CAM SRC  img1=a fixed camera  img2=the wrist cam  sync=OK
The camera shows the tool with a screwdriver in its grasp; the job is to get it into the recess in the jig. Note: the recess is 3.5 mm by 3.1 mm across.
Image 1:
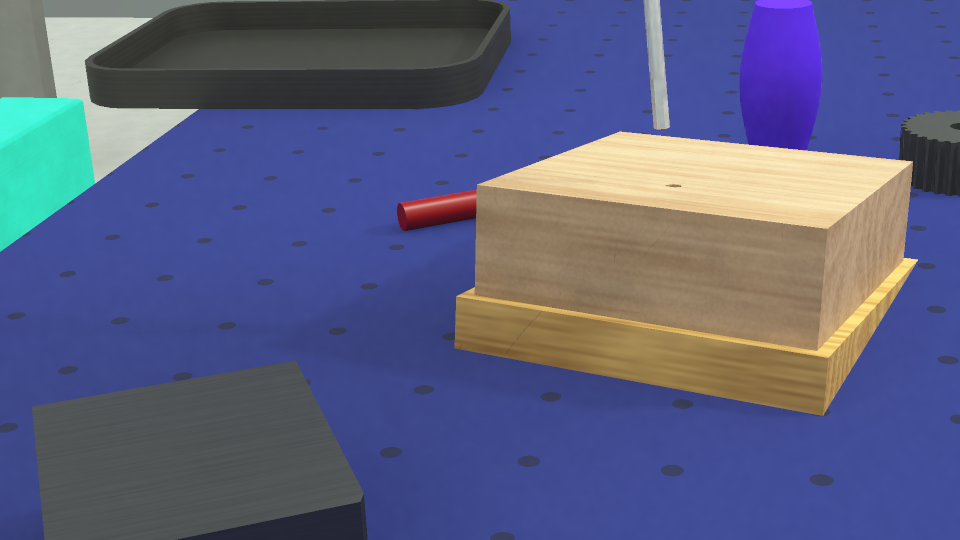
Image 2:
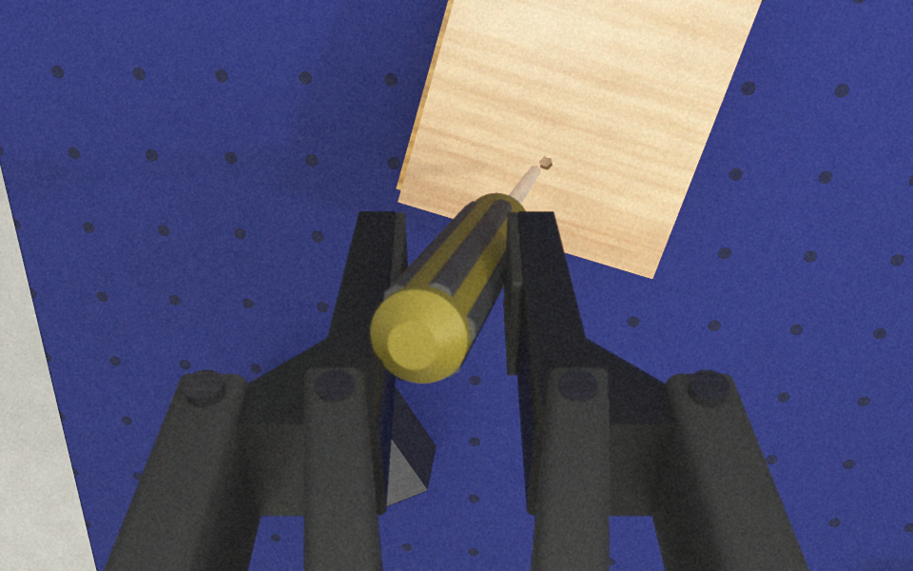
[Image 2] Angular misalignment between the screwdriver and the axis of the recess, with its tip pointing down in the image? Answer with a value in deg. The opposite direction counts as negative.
2

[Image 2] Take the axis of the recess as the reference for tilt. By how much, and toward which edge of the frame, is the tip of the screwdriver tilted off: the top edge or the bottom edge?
2° toward the bottom edge

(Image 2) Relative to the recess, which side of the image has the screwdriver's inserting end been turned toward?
Right

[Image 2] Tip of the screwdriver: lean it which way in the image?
Left

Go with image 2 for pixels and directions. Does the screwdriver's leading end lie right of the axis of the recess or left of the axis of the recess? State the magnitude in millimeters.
left, 3.0 mm

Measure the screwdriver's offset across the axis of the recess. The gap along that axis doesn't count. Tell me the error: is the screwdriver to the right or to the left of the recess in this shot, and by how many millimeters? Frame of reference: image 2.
To the left, 3.0 millimeters

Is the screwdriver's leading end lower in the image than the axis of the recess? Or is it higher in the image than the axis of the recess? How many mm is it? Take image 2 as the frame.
higher, 0.4 mm

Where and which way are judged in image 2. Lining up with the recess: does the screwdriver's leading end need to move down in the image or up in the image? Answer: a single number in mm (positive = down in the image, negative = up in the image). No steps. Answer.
0.4

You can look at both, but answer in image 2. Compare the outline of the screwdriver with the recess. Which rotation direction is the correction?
Clockwise
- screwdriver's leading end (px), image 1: (661,128)
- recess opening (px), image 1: (673,185)
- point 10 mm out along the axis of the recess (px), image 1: (676,136)
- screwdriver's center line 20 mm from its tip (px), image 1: (653,28)
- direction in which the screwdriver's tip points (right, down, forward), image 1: [0.10, 0.98, 0.19]
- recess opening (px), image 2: (545,163)
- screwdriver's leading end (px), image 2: (534,171)
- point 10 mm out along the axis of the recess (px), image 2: (546,171)
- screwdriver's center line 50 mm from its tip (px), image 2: (504,214)
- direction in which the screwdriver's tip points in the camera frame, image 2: [0.20, -0.29, 0.94]
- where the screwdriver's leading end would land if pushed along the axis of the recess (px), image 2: (534,161)
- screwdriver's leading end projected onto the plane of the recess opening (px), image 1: (658,184)
